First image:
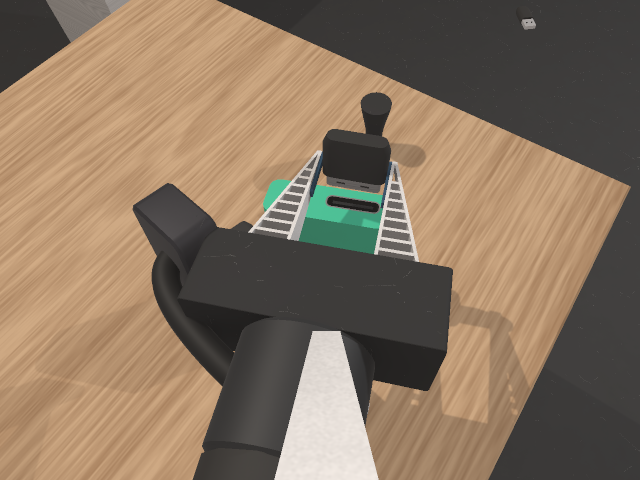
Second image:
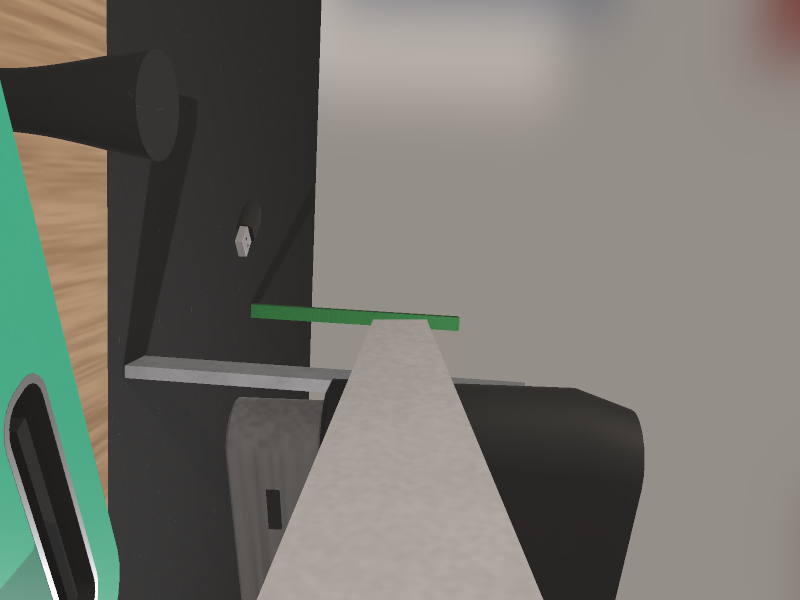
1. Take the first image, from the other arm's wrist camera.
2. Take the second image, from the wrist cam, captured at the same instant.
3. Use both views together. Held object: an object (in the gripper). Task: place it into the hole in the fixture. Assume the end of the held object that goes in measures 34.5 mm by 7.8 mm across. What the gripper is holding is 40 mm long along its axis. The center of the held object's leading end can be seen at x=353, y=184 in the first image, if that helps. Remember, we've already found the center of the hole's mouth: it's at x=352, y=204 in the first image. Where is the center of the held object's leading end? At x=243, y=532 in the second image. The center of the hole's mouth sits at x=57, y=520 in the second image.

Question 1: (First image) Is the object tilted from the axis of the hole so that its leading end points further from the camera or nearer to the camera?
further
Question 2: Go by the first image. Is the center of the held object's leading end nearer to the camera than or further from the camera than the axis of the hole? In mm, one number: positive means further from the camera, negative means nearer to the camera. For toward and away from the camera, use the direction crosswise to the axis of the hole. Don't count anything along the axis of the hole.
-1.7
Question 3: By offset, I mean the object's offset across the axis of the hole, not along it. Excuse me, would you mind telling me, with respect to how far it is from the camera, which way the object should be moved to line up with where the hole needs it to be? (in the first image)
Farther from the camera
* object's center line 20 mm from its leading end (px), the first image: x=355, y=163
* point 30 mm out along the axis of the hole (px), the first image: x=354, y=173
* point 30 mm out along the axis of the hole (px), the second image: x=324, y=521
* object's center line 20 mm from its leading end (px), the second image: x=424, y=539
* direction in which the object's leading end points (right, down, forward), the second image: [-1.00, -0.04, 0.01]
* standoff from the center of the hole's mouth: 21.2 mm
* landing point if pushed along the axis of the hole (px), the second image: x=51, y=531
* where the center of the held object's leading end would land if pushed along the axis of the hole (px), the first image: x=352, y=206
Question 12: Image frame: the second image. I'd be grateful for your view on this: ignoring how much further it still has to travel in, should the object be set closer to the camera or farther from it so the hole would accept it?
farther
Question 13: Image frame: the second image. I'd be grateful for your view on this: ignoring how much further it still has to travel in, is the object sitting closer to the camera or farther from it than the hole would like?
closer
